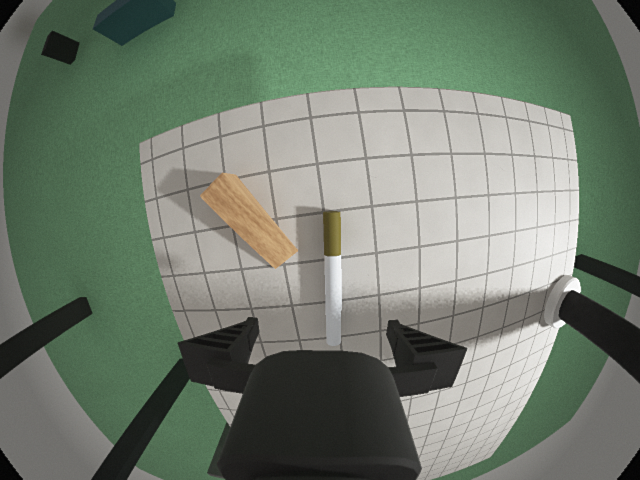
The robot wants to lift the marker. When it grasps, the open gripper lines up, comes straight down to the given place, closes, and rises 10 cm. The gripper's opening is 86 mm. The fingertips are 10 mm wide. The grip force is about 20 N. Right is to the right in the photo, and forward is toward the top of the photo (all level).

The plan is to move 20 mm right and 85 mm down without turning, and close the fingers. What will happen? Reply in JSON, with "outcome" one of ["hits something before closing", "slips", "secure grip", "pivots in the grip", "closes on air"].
{"outcome": "secure grip"}

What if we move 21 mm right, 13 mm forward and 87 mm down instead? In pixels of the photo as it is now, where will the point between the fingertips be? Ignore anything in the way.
(345, 268)

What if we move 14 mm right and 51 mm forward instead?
(347, 253)

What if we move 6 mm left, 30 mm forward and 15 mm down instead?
(313, 278)

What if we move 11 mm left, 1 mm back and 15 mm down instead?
(307, 318)
